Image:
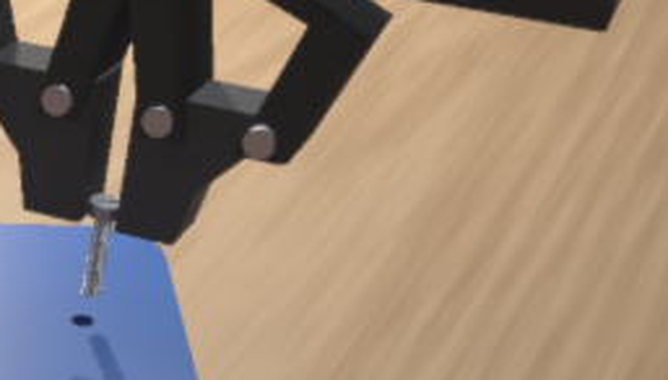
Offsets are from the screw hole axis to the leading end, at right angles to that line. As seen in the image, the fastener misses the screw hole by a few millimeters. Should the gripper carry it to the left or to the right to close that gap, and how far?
To the left, 0.8 mm

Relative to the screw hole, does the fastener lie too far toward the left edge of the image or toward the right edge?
It lies too far toward the right edge.

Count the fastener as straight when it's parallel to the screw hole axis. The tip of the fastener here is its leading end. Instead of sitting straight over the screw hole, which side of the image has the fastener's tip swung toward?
Left

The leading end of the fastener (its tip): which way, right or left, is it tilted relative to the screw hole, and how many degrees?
Left, 3°

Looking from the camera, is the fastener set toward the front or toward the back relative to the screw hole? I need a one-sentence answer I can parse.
It is set toward the back.
